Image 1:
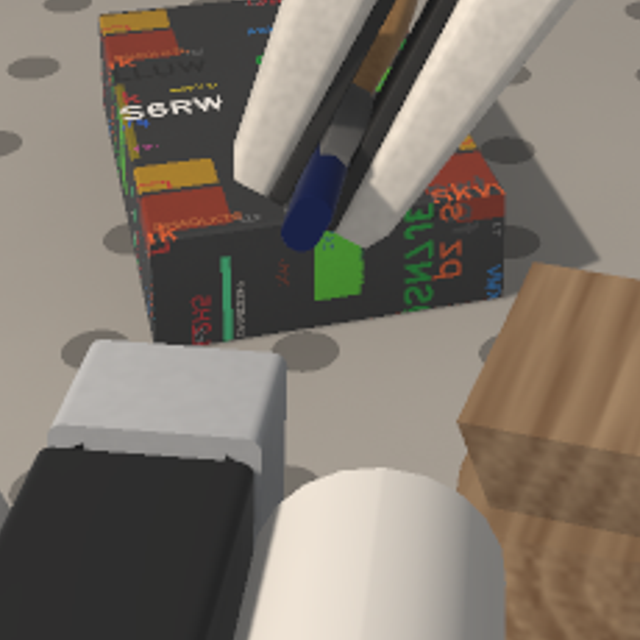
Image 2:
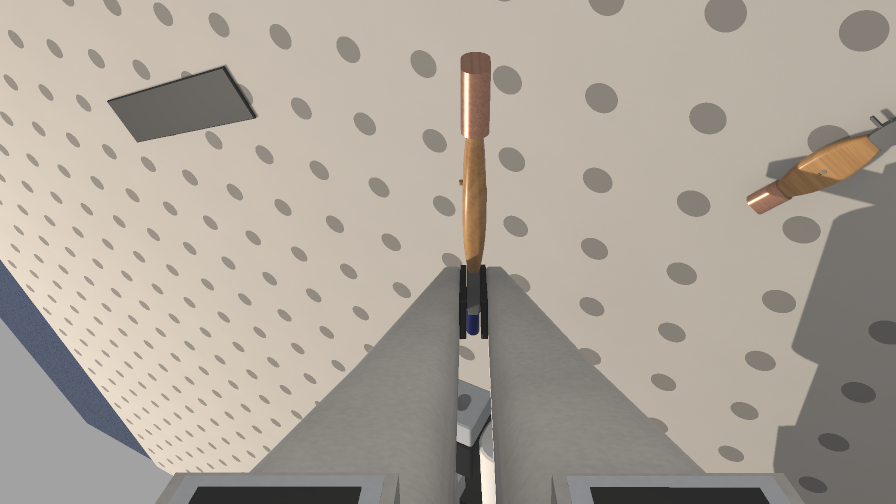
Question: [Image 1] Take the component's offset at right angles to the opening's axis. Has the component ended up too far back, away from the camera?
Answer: Yes
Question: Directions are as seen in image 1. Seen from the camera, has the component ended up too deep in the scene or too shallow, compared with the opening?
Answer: Too deep
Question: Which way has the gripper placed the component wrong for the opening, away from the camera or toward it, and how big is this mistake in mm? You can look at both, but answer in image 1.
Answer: Away from the camera, 1.0 mm.
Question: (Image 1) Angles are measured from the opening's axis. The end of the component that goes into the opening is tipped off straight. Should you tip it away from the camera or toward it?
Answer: away
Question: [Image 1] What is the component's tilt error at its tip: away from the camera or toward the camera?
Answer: The tip is off by 2.2° toward the camera.
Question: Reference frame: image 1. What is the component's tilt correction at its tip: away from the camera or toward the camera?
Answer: The tip needs 2.2° away from the camera.
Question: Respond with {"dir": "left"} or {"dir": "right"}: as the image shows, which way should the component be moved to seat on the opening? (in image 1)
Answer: {"dir": "left"}
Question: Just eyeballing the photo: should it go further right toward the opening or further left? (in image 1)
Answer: It should go further left.
